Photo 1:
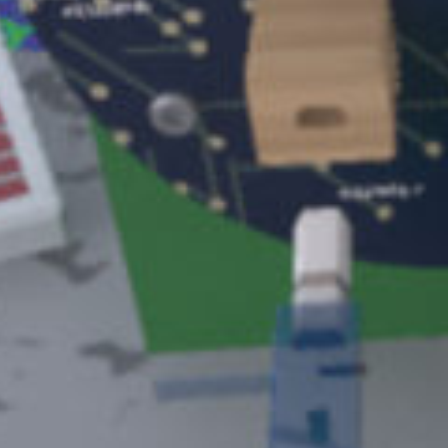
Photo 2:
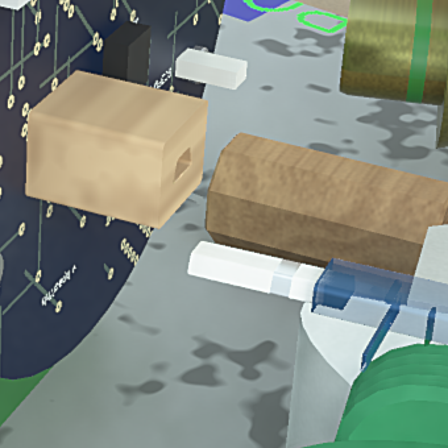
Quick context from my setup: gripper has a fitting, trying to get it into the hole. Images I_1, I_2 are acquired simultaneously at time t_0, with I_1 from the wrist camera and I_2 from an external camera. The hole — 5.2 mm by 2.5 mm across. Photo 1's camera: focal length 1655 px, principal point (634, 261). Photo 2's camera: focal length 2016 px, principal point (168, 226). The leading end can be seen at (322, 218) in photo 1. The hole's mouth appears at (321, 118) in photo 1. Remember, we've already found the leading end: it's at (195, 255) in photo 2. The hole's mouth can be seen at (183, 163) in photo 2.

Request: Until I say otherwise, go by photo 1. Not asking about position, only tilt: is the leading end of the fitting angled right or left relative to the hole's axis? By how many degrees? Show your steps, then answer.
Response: Leading end at (322, 218)
20 mm back along its center line: (318, 360)
If it were straight, that would be at (312, 362)
The difference has a component of 5.6 px right
At about 11.65 px/mm, that's 5.6 / 11.65 = 0.5 mm
Its back end leans asin(0.5 / 20) = 1° that way, so its leading end points left
So: left, 1°

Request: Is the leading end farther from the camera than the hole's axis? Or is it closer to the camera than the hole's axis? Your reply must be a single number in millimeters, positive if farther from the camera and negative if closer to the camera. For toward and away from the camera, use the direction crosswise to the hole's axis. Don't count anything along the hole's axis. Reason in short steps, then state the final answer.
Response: Photo 1: leading end at (322, 218), hole at (321, 118)
Photo 2: leading end at (195, 255), hole at (183, 163)
Let g be the gap along the axis, d the offset away from photo 1's camera, and s the offset to the right in photo 1
s ≈ 0.7 mm
In photo 1 it looks 9.7 mm out along the axis: 0.58 g + 0.81 d = 9.7
In photo 2 it looks 3.6 mm out along the axis: 0.95 g + 0.1 d + 0.29 s = 3.6
Solving: g = 2.5 mm, d = 10.2 mm
So: 10.2
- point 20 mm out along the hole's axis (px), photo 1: (311, 256)
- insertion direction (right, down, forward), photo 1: [-0.10, -0.65, 0.75]
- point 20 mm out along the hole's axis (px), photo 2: (363, 207)
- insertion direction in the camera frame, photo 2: [-0.92, -0.23, 0.30]
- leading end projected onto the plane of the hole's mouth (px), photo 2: (174, 250)
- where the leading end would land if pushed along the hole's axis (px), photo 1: (323, 202)

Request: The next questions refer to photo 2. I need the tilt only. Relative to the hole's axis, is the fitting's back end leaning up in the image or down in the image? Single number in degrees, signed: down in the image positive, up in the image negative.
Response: -1

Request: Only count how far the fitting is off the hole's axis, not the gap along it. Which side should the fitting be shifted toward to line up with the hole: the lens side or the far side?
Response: the lens side

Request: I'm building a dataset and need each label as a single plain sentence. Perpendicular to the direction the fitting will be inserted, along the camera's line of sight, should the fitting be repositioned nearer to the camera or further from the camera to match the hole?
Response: It should be repositioned nearer to the camera.
